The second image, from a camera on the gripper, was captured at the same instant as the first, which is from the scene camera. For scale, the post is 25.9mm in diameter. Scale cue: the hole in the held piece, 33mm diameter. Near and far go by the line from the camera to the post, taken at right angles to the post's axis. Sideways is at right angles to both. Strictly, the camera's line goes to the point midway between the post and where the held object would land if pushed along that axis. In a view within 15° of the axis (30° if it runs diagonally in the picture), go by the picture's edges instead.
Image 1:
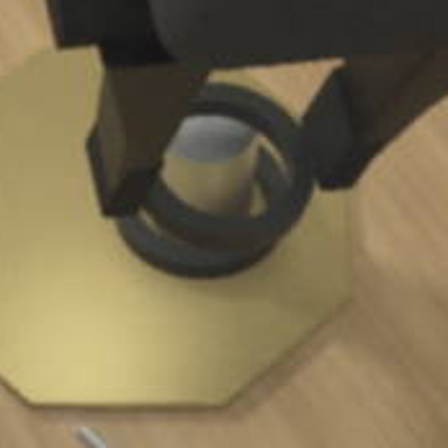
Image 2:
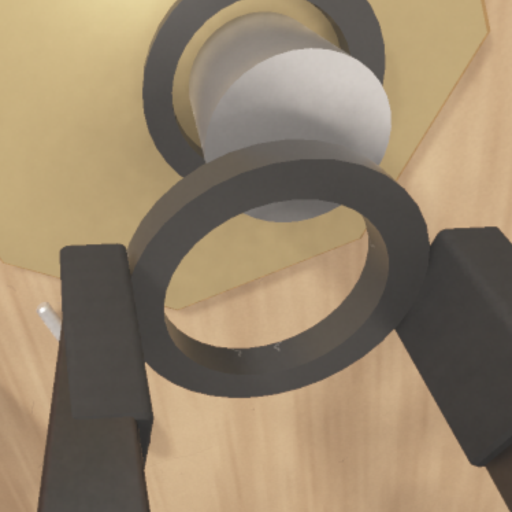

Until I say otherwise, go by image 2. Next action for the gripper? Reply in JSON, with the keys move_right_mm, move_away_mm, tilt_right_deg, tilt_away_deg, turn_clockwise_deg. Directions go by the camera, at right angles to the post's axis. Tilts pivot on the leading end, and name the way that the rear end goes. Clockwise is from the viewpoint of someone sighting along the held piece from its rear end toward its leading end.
{"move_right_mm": 12.1, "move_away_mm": -15.3, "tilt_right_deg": -5, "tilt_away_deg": -8, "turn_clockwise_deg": 0}
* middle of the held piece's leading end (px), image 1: (218, 173)
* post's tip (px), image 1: (205, 121)
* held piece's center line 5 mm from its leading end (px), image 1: (223, 161)
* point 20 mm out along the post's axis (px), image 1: (209, 67)
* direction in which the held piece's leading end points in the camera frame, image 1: [-0.23, 0.58, 0.78]
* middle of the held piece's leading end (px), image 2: (261, 272)
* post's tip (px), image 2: (295, 142)
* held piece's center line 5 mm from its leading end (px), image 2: (272, 292)
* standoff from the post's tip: 5 mm
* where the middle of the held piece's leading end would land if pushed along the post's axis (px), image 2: (256, 256)
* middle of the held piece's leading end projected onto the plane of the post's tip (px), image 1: (217, 185)
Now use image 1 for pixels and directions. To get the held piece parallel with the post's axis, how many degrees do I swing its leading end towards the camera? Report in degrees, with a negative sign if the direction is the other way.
1
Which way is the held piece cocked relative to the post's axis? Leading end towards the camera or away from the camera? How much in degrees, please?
away, 1°
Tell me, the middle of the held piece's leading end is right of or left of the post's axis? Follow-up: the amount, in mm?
right, 4 mm
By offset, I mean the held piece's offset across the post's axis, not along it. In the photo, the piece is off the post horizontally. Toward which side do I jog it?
The left side
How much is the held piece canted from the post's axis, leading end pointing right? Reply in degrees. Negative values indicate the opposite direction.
-10
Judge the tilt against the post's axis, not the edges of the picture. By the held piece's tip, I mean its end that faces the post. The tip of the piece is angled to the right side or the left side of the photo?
It is angled to the left side.
